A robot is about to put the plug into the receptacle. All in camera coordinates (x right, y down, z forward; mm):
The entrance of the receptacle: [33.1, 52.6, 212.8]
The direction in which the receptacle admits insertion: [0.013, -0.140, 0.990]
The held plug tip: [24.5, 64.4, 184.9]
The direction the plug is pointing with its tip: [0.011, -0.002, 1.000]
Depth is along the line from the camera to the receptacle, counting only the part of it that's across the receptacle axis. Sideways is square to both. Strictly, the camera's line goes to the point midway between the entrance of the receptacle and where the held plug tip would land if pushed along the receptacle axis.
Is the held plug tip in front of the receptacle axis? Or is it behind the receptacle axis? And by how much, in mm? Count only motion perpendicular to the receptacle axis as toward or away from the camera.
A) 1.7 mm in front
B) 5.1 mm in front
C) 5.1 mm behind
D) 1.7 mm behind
C

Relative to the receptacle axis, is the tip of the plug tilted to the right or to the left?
left

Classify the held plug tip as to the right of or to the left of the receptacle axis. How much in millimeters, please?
left, 10.2 mm

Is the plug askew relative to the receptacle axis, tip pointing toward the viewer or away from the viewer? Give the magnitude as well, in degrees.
away, 8°
